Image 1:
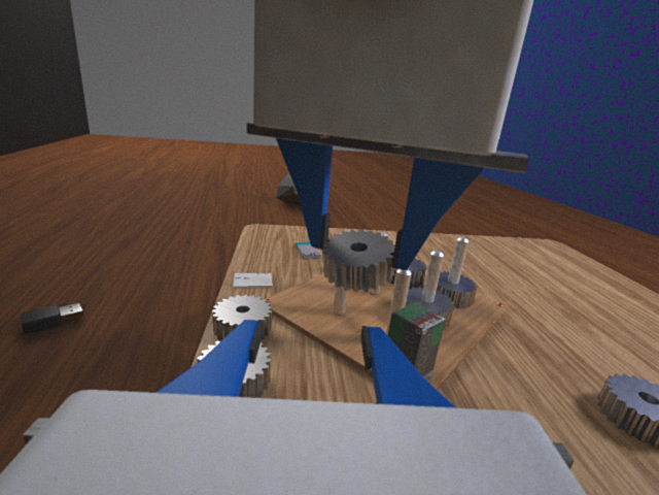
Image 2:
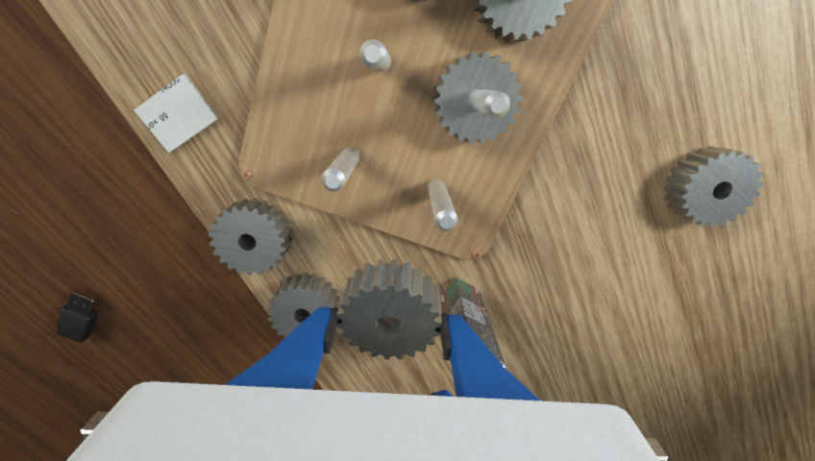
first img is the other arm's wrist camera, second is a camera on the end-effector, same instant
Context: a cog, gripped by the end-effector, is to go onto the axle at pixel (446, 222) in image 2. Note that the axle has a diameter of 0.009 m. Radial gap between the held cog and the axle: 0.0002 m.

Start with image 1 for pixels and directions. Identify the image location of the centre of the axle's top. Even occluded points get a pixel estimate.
[404, 269]
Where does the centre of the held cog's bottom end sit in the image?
[358, 270]
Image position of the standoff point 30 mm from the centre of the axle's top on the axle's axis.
[413, 222]
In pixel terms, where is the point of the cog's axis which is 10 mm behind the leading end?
[358, 254]
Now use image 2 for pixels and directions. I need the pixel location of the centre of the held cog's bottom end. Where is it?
[392, 297]
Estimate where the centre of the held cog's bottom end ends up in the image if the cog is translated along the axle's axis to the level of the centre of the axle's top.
[392, 289]
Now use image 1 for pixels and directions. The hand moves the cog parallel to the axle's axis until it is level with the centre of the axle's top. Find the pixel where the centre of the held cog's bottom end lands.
[357, 280]
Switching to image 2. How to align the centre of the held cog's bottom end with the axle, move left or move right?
Right
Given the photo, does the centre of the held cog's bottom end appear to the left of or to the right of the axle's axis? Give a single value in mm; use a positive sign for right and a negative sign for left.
-23.9
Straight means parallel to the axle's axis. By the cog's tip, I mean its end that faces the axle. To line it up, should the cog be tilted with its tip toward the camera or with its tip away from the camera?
Tilt it 11.6° with its tip away from the camera.
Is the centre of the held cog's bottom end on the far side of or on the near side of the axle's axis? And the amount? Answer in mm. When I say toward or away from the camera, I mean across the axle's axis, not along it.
Far side, 27.9 mm
